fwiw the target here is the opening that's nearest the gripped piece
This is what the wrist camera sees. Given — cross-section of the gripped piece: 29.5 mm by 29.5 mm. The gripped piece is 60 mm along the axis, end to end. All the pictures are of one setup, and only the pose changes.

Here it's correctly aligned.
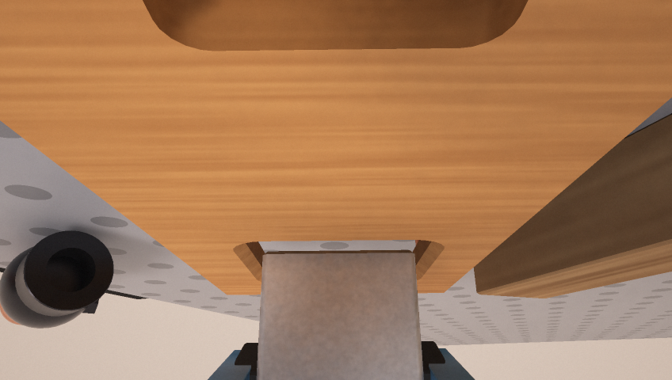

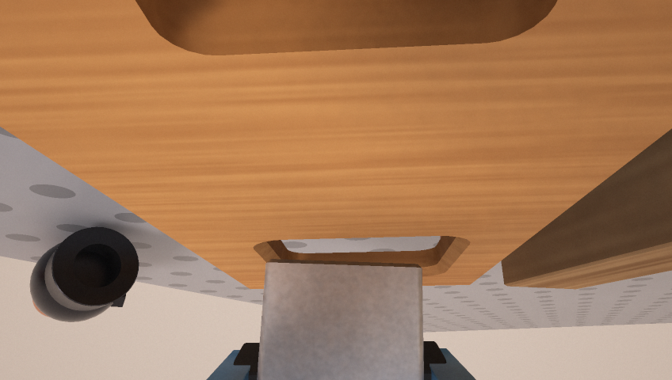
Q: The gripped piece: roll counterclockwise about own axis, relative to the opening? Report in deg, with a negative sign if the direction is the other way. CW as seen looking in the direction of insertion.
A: -3.1
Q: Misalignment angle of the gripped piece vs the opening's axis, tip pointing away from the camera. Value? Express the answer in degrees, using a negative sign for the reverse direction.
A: -3.9
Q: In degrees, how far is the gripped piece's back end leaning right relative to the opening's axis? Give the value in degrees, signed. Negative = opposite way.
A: -2.7
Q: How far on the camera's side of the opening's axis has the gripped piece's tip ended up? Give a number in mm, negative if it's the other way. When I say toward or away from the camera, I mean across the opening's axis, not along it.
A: -0.4
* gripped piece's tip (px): x=343, y=270

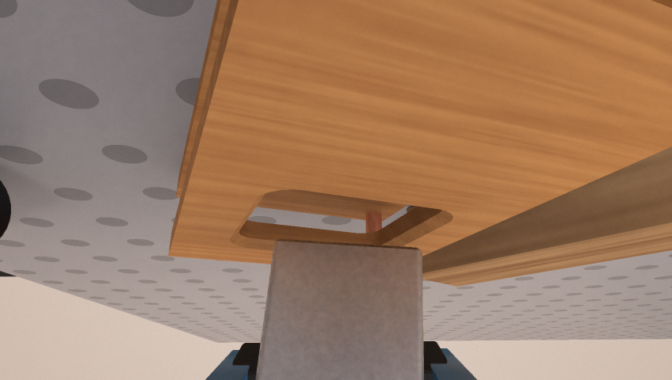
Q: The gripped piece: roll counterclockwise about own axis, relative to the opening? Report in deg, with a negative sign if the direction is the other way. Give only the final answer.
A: 22.2
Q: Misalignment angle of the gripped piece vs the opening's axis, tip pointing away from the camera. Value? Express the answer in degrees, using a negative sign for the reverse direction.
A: 4.9
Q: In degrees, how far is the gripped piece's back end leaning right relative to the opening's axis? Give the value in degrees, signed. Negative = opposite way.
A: -4.3
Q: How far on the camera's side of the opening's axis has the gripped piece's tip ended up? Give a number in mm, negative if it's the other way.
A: -4.8
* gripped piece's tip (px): x=346, y=265

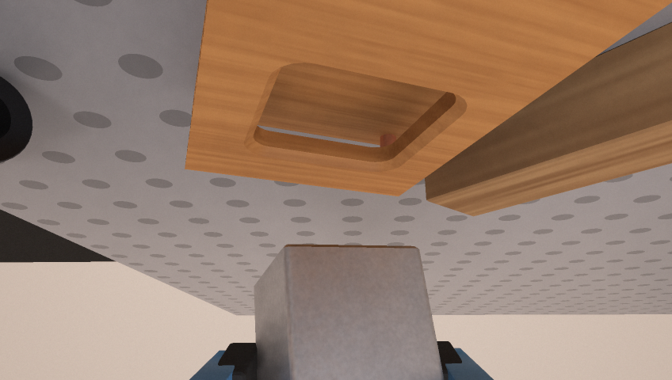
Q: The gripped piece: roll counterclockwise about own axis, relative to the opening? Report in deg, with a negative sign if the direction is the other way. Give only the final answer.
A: -0.8
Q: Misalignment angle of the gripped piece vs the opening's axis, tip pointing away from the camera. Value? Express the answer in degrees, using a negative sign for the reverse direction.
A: 4.5
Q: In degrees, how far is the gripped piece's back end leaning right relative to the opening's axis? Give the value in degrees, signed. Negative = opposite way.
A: 6.2
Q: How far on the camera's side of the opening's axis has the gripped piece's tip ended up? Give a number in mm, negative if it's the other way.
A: -12.0
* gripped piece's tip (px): x=331, y=266

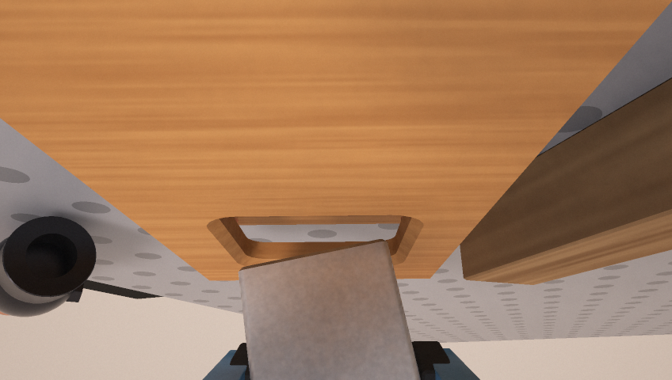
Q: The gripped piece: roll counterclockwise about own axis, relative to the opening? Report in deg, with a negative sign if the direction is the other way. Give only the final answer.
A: 3.2
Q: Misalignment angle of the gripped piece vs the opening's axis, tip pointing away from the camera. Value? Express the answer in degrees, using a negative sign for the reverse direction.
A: 0.7
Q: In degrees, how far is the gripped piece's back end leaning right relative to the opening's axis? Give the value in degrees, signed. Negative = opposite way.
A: 10.4
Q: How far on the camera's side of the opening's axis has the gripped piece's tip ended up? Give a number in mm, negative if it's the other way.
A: -4.0
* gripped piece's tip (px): x=319, y=268

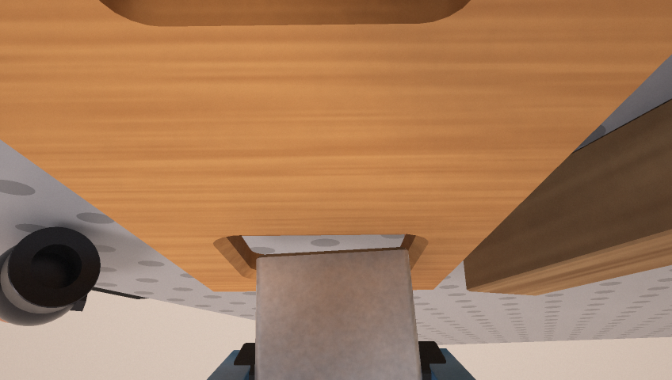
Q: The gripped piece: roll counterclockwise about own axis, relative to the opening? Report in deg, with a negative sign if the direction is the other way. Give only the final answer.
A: 1.1
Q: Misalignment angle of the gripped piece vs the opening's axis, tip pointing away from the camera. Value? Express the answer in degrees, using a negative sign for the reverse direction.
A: 0.1
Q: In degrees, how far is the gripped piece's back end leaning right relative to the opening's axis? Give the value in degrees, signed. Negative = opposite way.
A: 2.4
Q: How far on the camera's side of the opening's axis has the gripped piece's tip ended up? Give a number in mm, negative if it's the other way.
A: -2.1
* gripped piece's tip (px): x=334, y=267

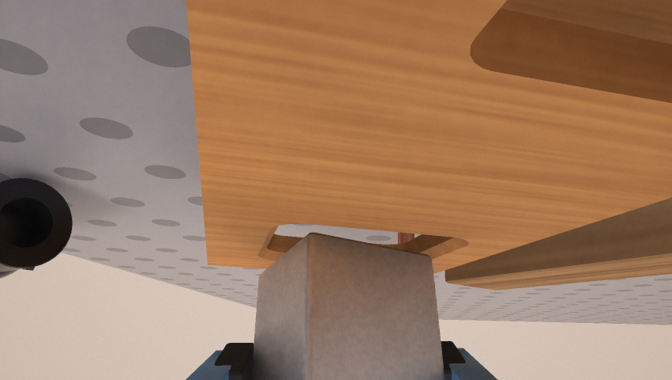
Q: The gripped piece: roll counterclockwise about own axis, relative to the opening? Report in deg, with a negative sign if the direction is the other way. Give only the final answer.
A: -13.5
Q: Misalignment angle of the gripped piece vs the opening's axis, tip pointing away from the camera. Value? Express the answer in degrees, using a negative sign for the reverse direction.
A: 9.7
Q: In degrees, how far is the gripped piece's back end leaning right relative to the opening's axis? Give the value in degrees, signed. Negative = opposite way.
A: 2.2
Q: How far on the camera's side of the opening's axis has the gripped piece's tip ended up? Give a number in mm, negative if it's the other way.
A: -0.6
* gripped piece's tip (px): x=341, y=264

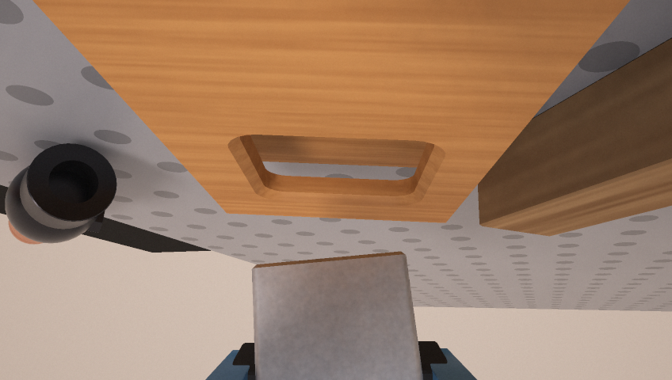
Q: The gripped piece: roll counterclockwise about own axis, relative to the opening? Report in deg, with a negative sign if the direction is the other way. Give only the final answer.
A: -0.6
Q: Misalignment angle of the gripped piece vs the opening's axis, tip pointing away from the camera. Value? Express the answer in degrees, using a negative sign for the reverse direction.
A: 0.5
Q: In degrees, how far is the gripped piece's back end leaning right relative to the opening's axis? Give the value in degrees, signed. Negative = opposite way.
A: 8.1
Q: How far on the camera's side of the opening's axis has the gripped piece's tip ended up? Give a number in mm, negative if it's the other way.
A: -7.1
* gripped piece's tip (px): x=330, y=269
